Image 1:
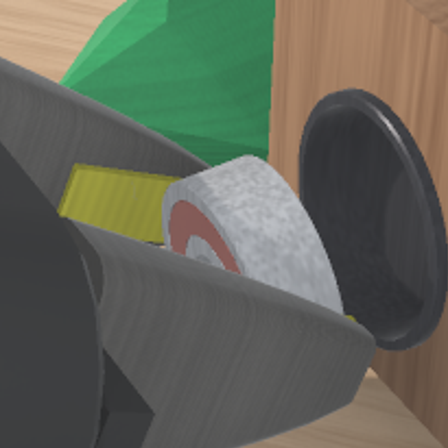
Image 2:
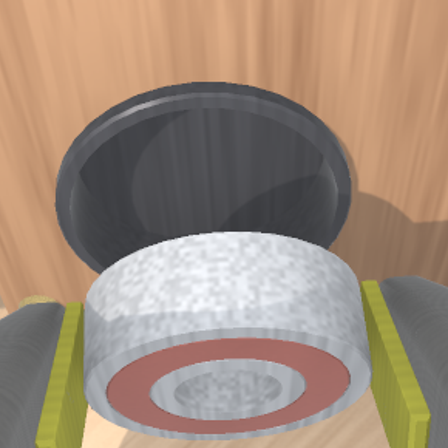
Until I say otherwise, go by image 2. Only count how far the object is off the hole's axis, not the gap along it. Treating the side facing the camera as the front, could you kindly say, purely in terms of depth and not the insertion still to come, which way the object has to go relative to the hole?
Toward the front
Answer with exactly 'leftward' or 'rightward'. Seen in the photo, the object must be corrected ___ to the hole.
leftward
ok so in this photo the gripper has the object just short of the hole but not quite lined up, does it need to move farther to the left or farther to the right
farther to the left
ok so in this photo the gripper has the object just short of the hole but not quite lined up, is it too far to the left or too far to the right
too far to the right
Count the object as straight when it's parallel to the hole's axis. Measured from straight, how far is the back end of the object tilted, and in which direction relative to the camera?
8°, away from the camera
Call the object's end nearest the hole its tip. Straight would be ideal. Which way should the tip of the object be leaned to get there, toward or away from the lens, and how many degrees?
Away from the lens, 8°
